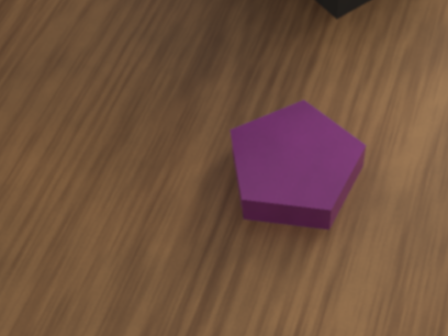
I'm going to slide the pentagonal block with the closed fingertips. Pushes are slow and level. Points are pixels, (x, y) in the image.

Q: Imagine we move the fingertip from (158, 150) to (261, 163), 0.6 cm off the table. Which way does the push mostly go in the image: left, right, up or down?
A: right

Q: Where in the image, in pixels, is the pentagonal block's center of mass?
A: (294, 165)

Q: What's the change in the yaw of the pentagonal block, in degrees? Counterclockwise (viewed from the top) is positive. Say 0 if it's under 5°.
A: 0
